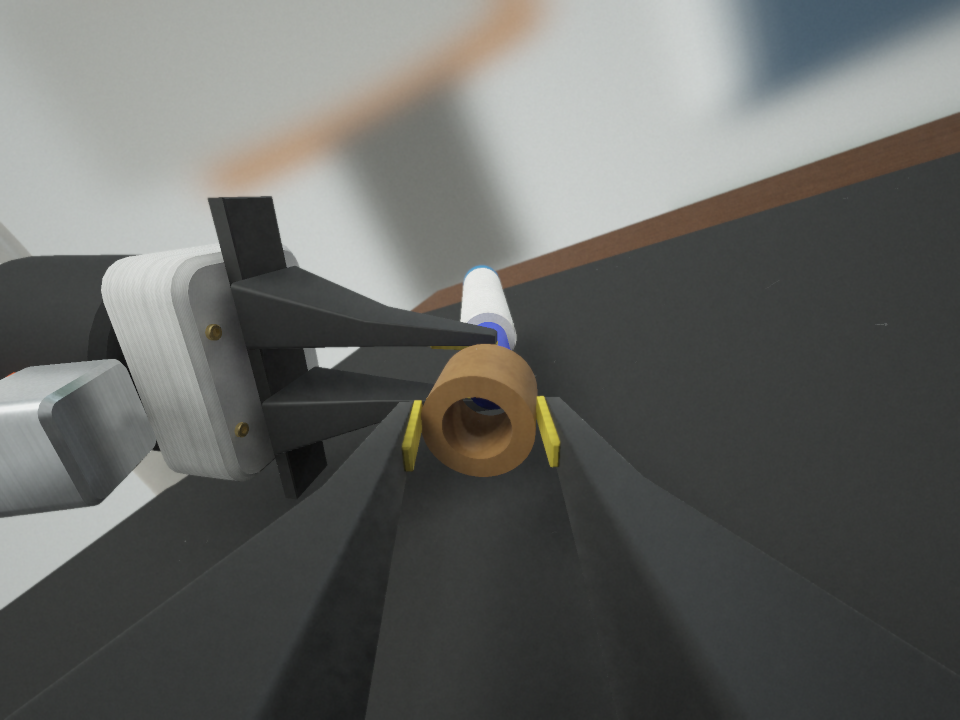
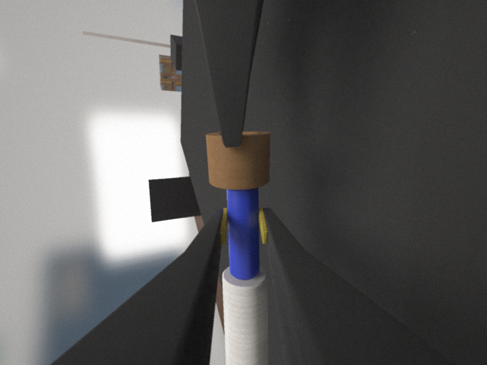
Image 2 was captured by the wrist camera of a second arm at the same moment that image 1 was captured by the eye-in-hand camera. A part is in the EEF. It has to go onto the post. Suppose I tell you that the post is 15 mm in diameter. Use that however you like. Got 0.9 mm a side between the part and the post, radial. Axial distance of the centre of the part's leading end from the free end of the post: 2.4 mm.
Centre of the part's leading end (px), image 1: [488, 389]
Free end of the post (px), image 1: [493, 389]
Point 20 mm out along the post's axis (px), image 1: [497, 426]
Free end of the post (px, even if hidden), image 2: [242, 184]
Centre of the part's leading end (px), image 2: [239, 180]
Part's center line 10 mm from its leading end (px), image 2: [238, 158]
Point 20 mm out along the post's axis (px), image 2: [241, 141]
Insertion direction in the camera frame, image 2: [0.03, 0.99, 0.14]
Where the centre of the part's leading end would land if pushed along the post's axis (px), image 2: [239, 185]
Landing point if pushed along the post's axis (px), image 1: [487, 385]
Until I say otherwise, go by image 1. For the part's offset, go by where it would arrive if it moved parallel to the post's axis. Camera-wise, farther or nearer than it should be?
Nearer
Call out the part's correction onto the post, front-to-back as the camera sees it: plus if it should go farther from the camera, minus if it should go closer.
+1.5 mm
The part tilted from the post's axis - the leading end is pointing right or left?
Right
